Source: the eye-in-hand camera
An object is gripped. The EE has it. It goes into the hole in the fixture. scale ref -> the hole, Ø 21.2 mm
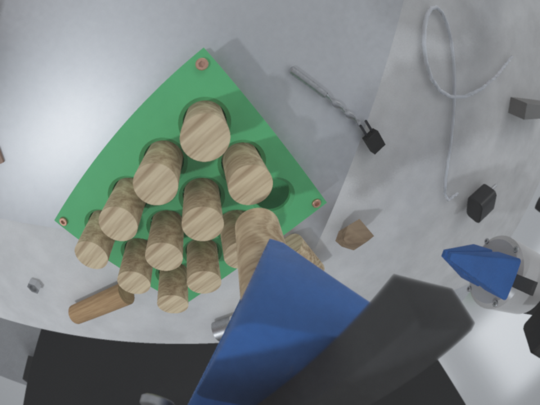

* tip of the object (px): (257, 226)
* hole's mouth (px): (273, 197)
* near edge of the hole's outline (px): (267, 182)
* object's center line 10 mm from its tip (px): (259, 241)
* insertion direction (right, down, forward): [-0.24, -0.51, 0.82]
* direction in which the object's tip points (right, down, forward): [-0.15, -0.49, 0.86]
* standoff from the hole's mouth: 32 mm
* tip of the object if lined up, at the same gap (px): (291, 232)
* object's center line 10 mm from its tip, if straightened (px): (262, 241)

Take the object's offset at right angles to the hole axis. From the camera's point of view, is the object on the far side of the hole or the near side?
The near side

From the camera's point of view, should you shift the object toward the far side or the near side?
The far side

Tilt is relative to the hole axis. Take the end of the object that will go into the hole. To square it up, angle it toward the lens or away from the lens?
Toward the lens

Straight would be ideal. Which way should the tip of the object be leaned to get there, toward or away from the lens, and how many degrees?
Toward the lens, 4°
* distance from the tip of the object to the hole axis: 17 mm
